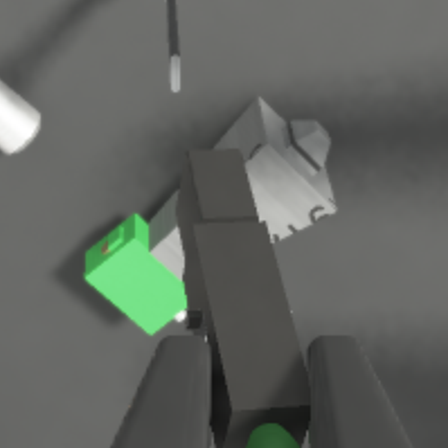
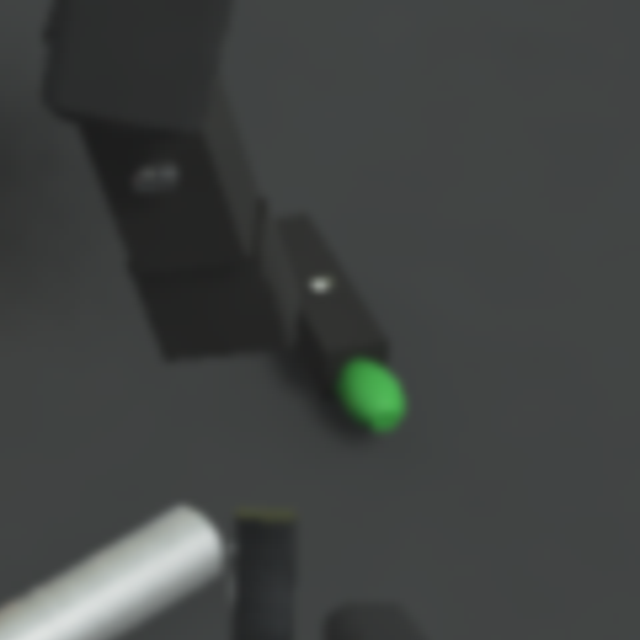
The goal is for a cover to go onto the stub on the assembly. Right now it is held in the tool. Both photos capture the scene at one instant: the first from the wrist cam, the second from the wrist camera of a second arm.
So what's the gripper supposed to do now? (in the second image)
Tilt the cover's rear end 15 degrees to the right and 7 degrees further from the camera, pivoting on its leading end. Twist it 6 degrees anticlockwise, as seen from its rear end. Move the cover 3.9 mm to the right and 3.9 mm further from the camera. Then slide it straight on.

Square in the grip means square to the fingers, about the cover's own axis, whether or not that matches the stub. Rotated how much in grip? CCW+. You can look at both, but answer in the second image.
-9°

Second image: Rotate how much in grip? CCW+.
+9°
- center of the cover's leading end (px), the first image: [207, 180]
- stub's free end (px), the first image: [175, 73]
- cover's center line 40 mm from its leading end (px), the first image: [262, 419]
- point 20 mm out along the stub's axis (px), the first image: [179, 133]
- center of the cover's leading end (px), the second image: [232, 329]
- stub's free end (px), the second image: [265, 513]
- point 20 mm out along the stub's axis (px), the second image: [270, 364]
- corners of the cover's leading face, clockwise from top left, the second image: [173, 307], [300, 294], [294, 352], [163, 364]
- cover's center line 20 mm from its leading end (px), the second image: [178, 179]
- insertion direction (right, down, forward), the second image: [0.04, 0.88, 0.48]
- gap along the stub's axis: 27.2 mm
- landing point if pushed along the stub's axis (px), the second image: [228, 536]
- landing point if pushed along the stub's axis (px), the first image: [198, 94]

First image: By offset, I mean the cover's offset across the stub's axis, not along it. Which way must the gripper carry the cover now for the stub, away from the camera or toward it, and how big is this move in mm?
Toward the camera, 4.2 mm.

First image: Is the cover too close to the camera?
No.

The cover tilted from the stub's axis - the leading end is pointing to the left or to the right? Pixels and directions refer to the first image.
left

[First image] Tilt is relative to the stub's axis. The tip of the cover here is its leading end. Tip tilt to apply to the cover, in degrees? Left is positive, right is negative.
-6°
